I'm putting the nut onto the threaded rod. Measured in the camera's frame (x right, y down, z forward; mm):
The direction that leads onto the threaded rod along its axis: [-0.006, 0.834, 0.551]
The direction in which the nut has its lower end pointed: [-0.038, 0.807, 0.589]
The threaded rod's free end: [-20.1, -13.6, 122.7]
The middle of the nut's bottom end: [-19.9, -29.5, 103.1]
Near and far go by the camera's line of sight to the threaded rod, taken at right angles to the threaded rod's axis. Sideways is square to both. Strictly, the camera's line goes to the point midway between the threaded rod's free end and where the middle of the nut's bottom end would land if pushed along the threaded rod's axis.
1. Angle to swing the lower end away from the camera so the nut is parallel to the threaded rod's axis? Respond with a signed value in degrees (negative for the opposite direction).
-3
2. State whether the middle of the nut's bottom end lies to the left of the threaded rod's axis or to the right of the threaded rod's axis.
left
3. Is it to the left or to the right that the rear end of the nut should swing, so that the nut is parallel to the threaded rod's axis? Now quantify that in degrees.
1 degree left
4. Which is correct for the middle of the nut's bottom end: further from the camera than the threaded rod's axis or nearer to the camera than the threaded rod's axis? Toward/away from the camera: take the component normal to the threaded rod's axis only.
nearer
